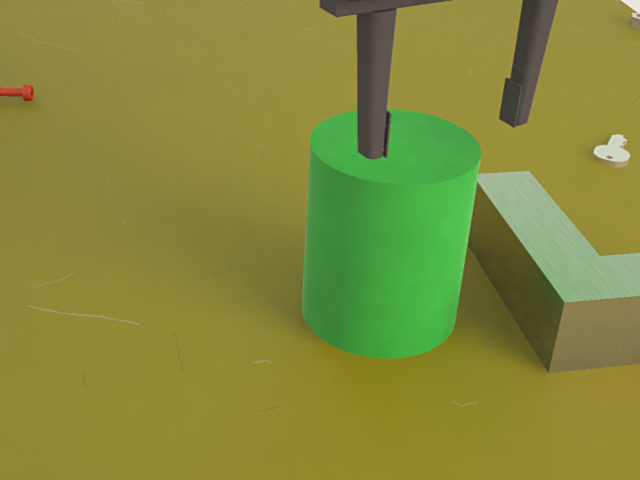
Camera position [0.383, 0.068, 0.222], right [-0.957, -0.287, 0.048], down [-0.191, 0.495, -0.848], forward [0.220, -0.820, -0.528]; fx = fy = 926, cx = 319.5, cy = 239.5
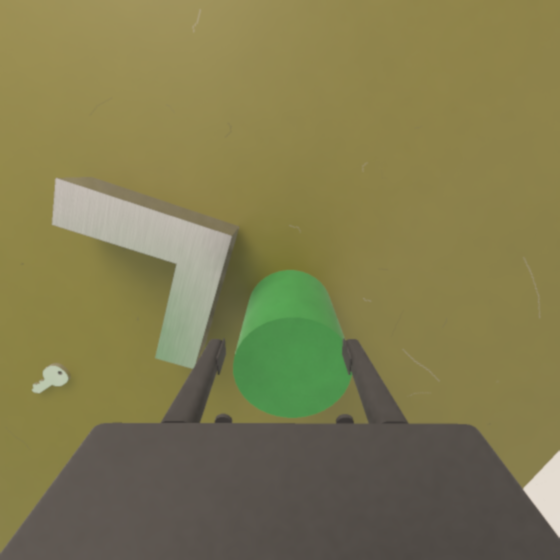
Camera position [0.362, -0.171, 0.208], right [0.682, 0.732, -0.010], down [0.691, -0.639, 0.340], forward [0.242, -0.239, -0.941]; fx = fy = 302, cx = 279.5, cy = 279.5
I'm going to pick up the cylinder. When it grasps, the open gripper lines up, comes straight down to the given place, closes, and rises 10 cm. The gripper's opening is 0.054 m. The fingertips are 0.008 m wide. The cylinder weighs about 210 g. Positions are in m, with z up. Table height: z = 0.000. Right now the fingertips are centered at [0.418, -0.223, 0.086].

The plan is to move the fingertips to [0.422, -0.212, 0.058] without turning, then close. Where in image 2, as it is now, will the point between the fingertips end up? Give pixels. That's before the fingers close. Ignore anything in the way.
[302, 310]

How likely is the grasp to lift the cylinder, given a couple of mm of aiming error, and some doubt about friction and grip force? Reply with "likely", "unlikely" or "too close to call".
unlikely

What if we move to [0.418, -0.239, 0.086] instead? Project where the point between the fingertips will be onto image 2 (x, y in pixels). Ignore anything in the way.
[258, 366]

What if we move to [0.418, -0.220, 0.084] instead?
[288, 340]

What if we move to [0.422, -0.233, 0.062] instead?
[275, 337]

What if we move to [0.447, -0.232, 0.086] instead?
[309, 392]
